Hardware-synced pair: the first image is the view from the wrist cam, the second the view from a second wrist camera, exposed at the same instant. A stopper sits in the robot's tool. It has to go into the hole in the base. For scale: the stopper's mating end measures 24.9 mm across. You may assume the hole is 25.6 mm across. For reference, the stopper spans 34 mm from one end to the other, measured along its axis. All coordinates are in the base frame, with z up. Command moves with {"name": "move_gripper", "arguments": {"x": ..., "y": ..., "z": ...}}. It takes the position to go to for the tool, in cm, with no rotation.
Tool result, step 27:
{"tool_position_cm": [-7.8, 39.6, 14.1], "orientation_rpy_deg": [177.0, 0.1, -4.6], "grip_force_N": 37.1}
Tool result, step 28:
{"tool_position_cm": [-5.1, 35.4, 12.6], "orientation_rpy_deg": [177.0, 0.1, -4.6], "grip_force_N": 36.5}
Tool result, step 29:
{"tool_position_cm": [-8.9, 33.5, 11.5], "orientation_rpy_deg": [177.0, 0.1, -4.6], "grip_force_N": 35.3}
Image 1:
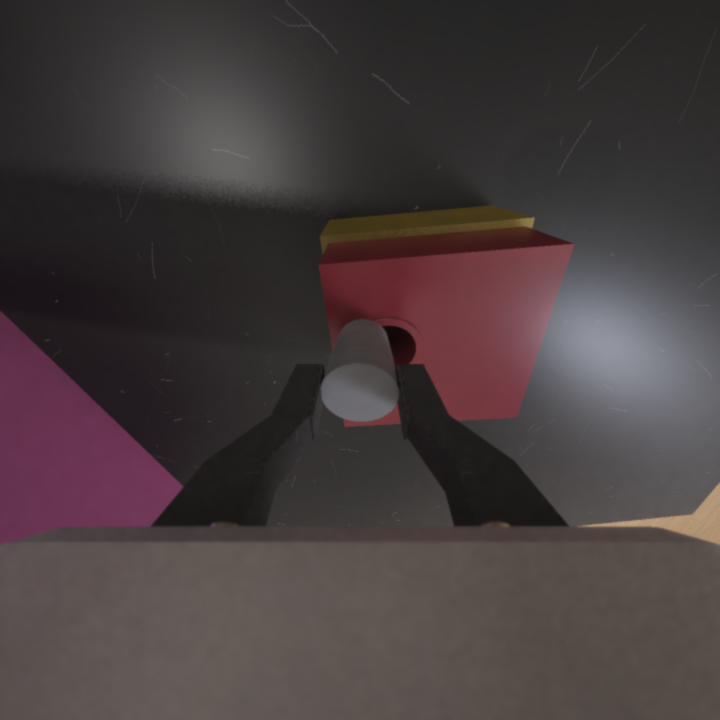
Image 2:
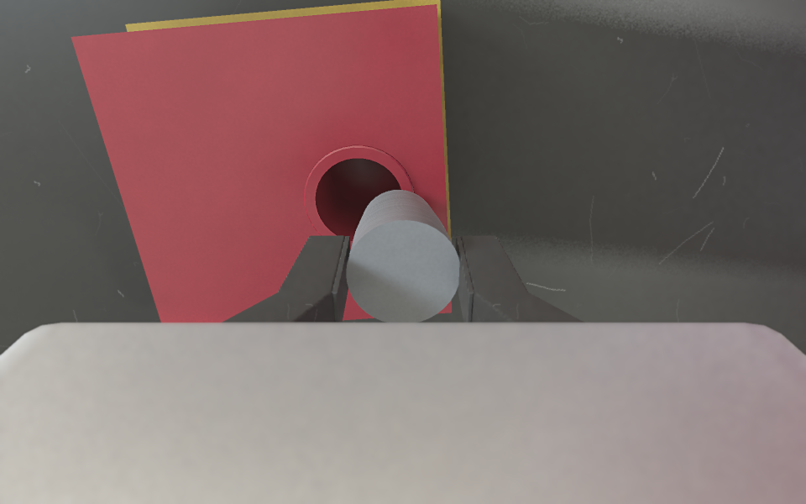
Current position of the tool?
[-8.9, 33.5, 11.5]
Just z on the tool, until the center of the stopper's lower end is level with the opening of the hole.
{"name": "move_gripper", "arguments": {"x": -8.9, "y": 33.5, "z": 11.3}}
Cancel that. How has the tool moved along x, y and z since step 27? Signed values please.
[-1.1, -6.1, -2.6]
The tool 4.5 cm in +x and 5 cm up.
{"name": "move_gripper", "arguments": {"x": -4.4, "y": 33.5, "z": 16.5}}
